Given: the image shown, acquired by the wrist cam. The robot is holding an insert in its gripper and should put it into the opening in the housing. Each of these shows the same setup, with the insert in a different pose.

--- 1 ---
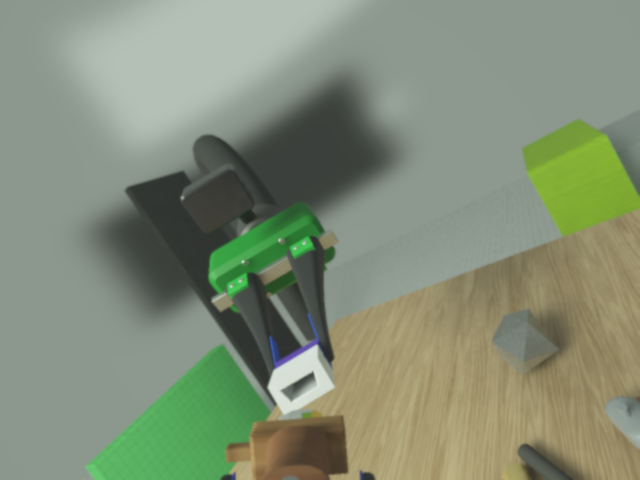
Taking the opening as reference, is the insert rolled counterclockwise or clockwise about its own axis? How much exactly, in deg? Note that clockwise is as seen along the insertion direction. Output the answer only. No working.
26° clockwise

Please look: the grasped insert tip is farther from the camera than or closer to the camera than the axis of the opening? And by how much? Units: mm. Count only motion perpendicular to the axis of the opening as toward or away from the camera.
4.5 mm farther

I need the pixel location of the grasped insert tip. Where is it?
(302, 412)

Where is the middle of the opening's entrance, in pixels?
(301, 387)

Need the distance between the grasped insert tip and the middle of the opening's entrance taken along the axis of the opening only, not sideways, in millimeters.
14.8

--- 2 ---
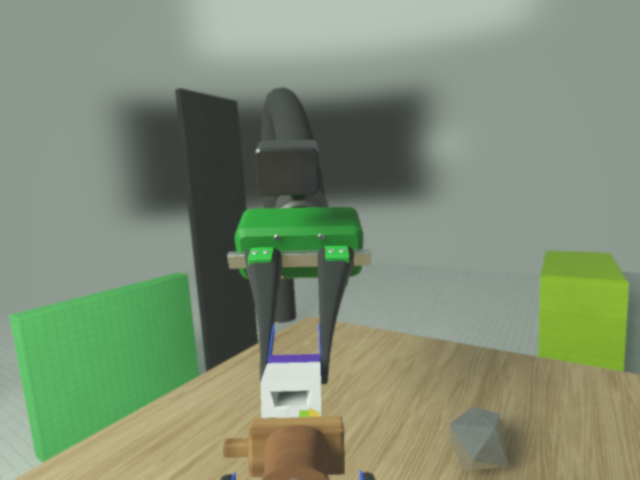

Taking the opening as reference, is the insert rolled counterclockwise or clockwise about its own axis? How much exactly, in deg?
1° clockwise

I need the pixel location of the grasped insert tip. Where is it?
(298, 409)

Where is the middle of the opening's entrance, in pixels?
(291, 399)

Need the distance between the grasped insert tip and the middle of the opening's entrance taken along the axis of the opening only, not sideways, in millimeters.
9.0

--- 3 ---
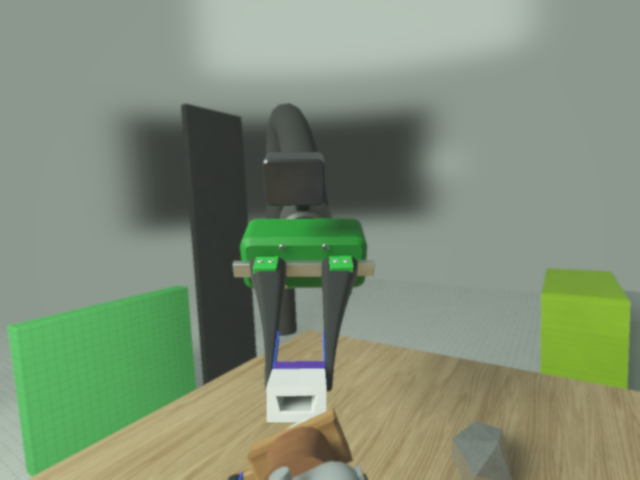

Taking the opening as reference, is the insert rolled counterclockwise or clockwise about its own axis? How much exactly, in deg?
22° counterclockwise

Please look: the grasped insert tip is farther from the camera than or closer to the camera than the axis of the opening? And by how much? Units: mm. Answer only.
3.9 mm farther

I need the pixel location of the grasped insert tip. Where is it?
(301, 424)

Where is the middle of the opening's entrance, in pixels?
(296, 404)

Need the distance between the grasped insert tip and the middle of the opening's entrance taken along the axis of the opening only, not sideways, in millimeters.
10.2

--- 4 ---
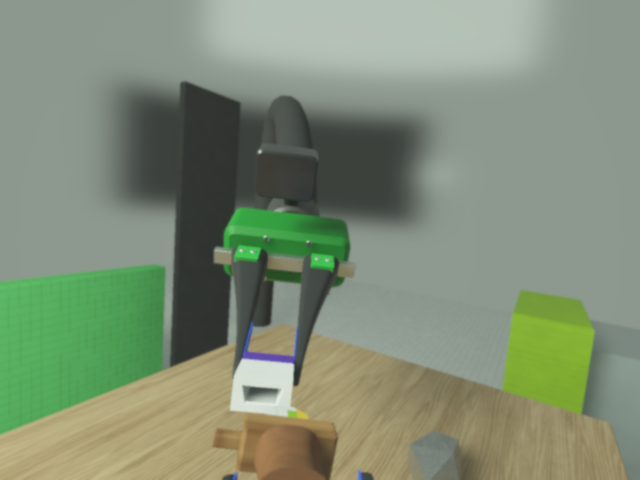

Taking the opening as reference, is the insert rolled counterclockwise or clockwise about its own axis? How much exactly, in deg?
4° clockwise

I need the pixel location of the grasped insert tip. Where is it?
(284, 409)

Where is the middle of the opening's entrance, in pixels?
(261, 395)

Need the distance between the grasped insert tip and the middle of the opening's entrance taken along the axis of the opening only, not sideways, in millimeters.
12.3
